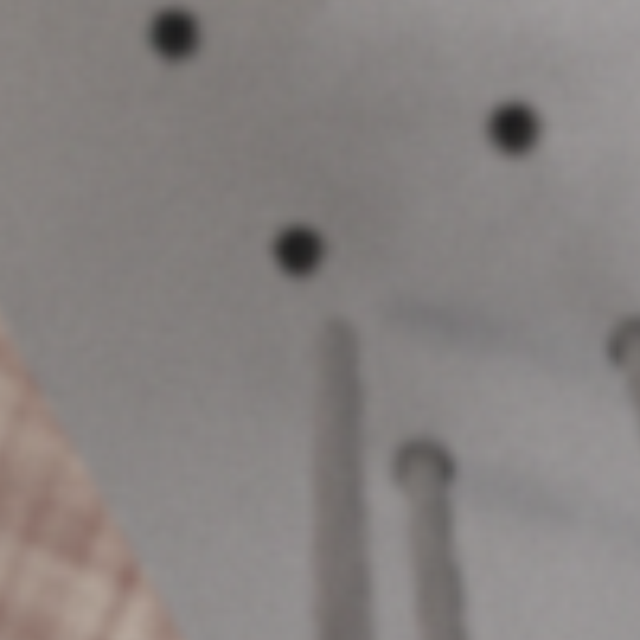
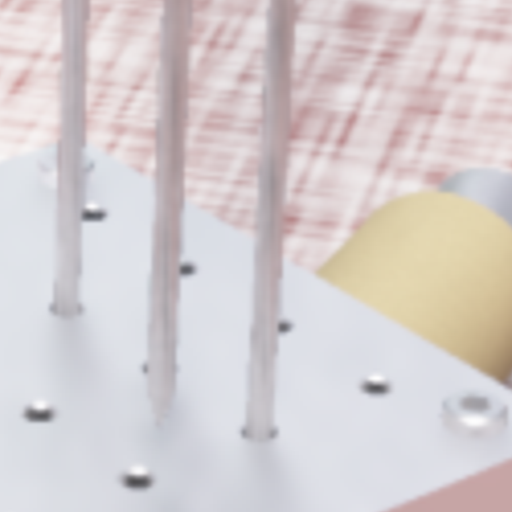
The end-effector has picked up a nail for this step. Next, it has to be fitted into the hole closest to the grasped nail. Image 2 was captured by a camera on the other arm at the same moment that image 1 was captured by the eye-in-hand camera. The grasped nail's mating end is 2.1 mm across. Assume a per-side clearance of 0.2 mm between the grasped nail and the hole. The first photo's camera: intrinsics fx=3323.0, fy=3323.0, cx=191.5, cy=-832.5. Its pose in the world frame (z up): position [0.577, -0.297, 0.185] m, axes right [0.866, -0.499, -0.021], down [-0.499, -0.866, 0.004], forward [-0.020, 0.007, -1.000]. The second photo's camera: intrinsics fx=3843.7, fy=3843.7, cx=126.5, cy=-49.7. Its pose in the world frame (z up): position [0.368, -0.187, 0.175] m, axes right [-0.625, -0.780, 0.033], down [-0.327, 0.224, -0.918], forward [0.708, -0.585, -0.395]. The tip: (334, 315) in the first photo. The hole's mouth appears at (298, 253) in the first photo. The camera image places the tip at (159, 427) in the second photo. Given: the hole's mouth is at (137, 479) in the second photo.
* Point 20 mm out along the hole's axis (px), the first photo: (304, 415)
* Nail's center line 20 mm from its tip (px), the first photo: (339, 491)
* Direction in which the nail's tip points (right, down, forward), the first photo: [0.03, 0.00, 1.00]
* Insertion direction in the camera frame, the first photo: [0.02, 0.00, 1.00]
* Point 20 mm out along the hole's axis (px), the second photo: (146, 234)
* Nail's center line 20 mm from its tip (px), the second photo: (169, 182)
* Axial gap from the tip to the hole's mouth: 3.3 mm
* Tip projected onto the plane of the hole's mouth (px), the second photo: (157, 466)
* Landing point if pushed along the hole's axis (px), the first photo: (332, 290)
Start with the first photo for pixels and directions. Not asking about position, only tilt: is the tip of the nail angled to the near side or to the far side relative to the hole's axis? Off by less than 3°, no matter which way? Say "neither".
neither
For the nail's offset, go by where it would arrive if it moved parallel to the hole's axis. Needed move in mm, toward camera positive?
1.8 mm
